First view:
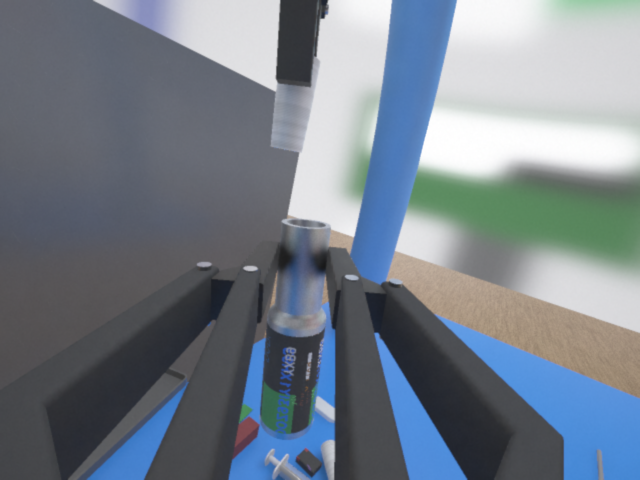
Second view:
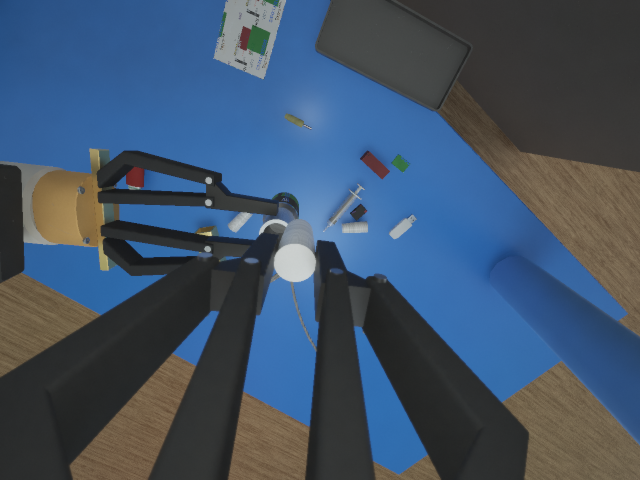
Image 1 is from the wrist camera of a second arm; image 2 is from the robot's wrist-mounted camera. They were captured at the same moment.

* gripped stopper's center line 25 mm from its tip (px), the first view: (294, 96)
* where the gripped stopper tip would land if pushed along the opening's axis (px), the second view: (299, 219)
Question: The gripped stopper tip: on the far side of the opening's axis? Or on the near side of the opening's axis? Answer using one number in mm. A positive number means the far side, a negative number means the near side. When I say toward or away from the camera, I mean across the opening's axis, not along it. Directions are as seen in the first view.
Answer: 15.1
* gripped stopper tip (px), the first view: (286, 149)
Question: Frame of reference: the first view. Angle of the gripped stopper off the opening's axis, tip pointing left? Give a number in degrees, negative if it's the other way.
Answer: 4
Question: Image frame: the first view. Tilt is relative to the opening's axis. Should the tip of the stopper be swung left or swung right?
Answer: It should be swung right.
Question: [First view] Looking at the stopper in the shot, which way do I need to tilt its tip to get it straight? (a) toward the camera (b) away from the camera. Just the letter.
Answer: a
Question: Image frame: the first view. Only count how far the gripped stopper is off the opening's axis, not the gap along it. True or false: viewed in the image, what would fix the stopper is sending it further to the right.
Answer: True
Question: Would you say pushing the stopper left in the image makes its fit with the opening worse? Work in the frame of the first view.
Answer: Yes
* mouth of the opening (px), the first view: (306, 223)
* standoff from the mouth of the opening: 33.5 mm
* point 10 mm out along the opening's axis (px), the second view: (275, 240)
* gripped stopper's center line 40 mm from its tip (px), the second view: (295, 261)
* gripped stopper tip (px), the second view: (299, 232)
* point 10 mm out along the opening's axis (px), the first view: (308, 202)
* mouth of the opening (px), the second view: (276, 236)
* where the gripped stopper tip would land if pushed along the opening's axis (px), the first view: (280, 215)
